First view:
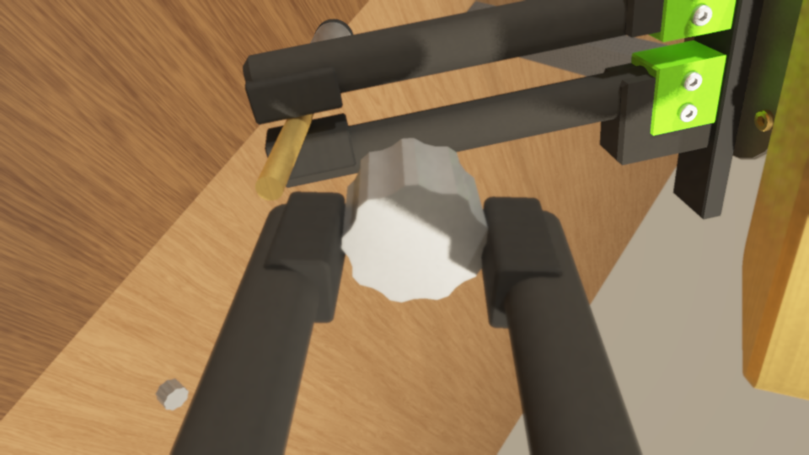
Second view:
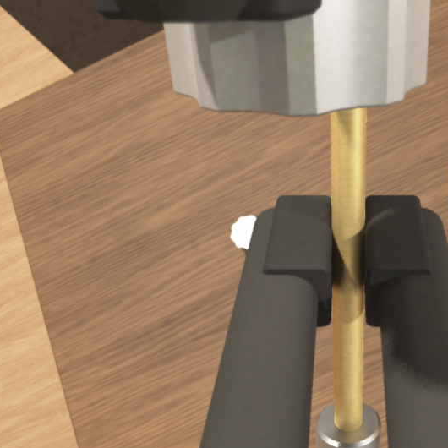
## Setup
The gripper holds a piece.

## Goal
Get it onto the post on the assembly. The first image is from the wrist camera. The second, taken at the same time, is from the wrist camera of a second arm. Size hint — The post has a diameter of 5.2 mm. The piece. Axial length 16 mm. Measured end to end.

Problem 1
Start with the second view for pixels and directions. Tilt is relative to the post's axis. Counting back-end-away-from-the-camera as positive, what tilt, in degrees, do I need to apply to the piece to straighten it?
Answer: 4 degrees
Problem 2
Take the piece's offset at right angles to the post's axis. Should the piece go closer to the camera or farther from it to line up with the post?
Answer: Farther
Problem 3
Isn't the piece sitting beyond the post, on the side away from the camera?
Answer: No
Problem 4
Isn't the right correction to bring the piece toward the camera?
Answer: No
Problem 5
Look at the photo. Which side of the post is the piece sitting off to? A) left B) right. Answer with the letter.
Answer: A
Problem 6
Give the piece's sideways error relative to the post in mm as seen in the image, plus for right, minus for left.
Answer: -5.3 mm
